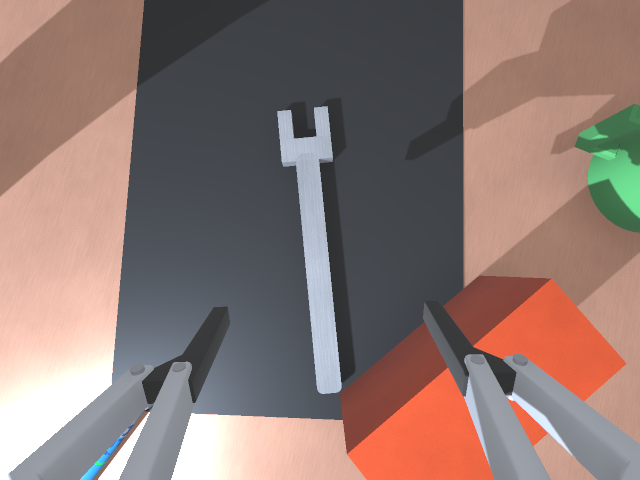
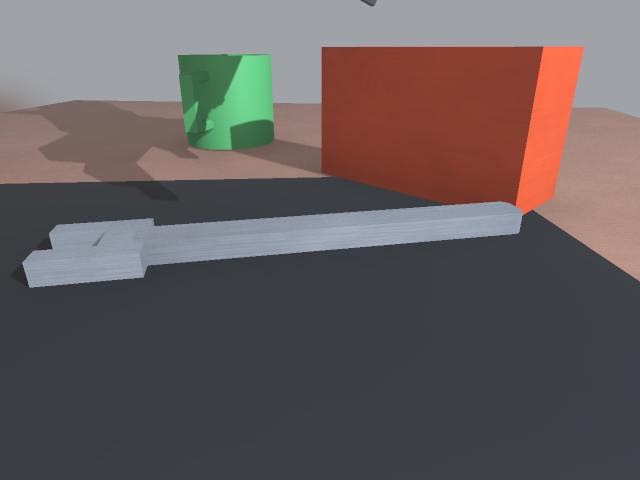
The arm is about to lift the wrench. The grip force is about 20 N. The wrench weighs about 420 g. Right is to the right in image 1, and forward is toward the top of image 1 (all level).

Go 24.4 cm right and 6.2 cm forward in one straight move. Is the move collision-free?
Yes.
